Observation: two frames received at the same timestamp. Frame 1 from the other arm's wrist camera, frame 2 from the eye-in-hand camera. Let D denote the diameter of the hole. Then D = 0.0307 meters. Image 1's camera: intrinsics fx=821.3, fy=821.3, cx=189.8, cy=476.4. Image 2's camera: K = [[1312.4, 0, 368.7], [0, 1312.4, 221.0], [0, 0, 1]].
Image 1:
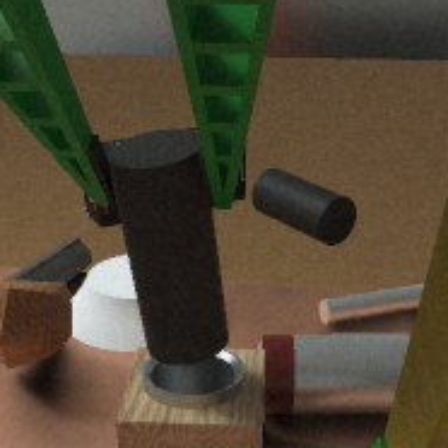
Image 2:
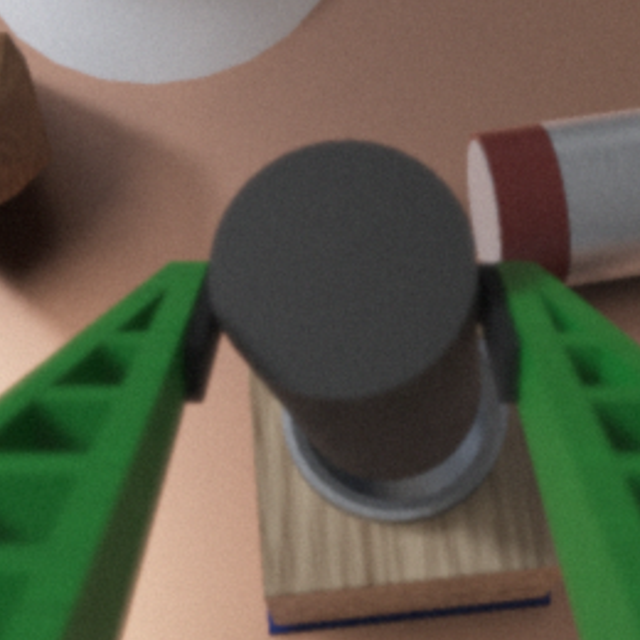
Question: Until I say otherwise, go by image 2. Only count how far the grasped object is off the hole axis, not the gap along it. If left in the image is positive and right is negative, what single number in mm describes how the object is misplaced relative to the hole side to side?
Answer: +1 mm

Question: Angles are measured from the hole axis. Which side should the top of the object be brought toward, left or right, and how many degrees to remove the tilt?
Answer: Right, 5°

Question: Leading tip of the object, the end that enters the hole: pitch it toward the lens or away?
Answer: Toward the lens

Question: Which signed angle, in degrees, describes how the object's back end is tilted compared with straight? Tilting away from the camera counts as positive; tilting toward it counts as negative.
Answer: -6°
